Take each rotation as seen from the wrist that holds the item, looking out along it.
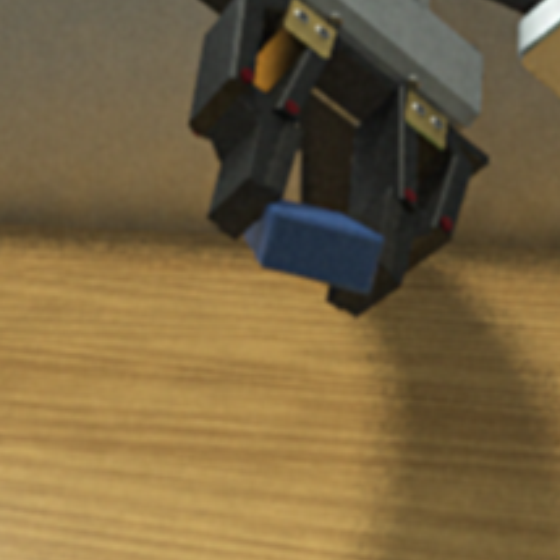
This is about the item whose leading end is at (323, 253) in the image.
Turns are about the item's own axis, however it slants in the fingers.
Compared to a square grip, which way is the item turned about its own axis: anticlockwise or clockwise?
clockwise

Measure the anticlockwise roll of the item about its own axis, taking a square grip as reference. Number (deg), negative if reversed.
-20
